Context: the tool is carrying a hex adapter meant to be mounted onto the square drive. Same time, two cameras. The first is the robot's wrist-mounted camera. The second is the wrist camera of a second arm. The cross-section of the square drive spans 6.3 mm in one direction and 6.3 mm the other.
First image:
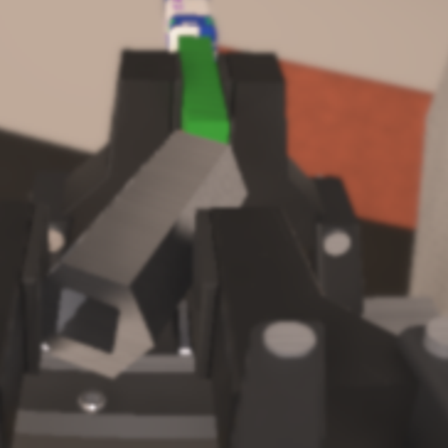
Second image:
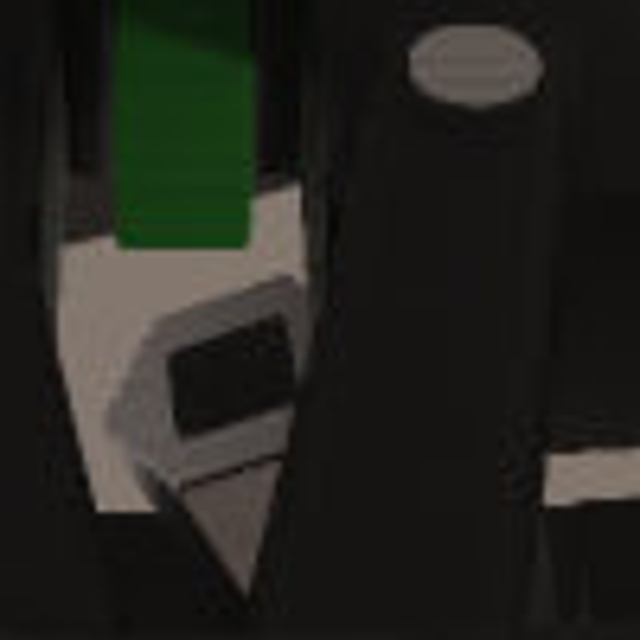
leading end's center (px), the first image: [196, 177]
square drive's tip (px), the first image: [206, 140]
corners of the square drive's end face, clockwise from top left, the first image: [187, 121], [229, 122], [226, 159], [185, 158]
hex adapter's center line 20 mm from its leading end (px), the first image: [143, 248]
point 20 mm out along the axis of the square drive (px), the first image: [217, 209]
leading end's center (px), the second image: [231, 376]
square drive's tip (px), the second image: [182, 204]
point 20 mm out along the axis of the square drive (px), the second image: [182, 474]
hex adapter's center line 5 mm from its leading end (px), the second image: [265, 433]
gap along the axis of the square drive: 13 mm
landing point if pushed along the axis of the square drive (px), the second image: [234, 189]
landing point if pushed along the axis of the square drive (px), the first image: [191, 133]

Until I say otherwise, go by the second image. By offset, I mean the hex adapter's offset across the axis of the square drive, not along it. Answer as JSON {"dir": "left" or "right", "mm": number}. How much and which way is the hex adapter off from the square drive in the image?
{"dir": "right", "mm": 2}

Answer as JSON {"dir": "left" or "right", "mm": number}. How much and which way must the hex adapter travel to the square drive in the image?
{"dir": "left", "mm": 2}

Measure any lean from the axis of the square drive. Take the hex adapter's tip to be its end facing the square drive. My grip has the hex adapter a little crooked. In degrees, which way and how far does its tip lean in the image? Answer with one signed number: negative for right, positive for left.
21.5°

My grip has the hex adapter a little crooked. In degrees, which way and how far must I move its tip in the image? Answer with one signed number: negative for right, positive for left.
-21.5°

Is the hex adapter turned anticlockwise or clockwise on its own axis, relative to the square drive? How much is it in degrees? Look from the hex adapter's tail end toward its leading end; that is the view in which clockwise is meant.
5.9° clockwise

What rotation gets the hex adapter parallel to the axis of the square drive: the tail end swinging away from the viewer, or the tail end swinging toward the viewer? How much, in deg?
2.0° toward
